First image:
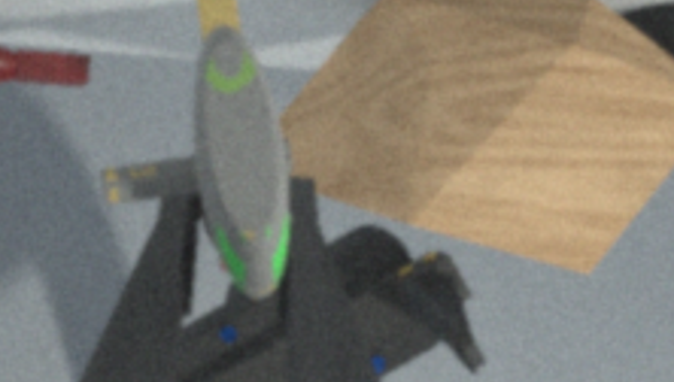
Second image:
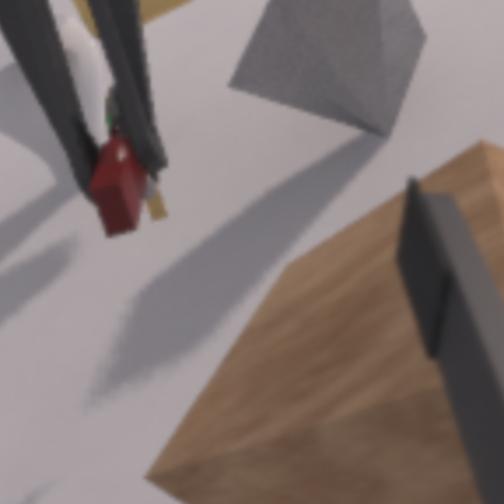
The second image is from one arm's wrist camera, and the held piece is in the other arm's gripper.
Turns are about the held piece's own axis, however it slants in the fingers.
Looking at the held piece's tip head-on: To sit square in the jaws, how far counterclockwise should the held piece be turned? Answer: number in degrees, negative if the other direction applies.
+10.6
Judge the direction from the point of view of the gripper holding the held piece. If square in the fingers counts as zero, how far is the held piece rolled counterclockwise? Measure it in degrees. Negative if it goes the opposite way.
+10.6
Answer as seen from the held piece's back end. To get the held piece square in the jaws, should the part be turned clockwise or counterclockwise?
clockwise
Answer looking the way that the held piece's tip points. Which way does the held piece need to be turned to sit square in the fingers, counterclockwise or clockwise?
clockwise
